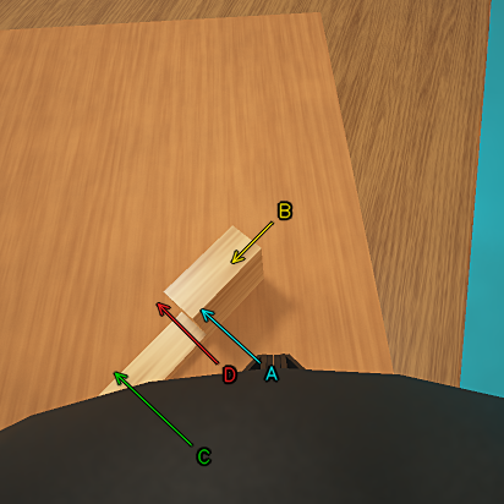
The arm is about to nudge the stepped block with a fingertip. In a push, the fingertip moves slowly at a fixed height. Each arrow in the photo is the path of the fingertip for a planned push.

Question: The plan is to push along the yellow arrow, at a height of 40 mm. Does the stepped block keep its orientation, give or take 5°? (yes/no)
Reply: yes
